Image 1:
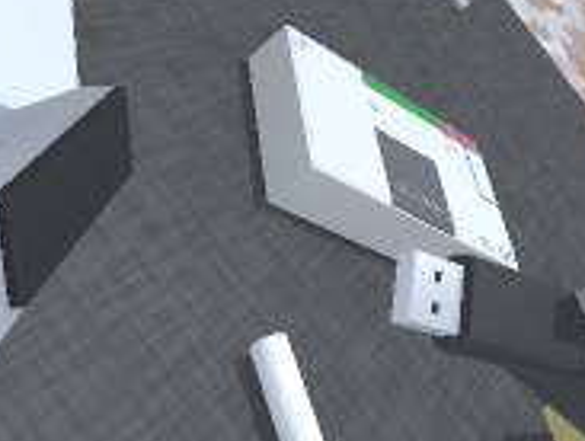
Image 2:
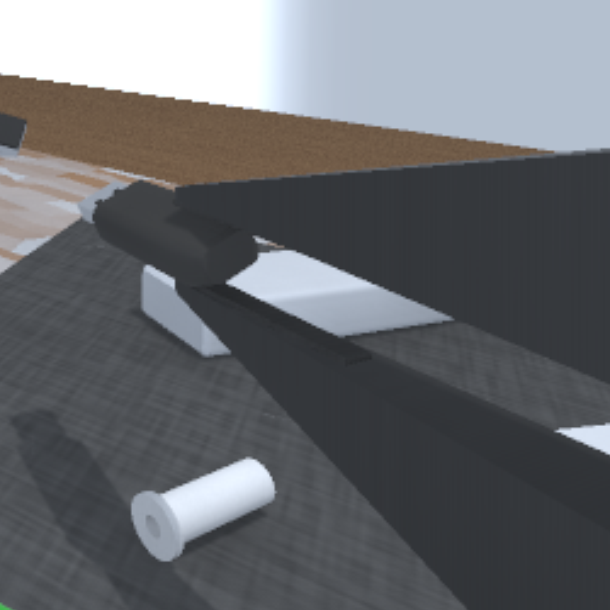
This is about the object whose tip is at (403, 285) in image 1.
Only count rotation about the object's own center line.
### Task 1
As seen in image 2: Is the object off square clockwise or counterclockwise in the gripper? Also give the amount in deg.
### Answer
26 degrees counterclockwise
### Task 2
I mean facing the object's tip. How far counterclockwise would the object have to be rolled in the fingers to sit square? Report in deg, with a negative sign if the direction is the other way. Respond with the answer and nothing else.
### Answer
26
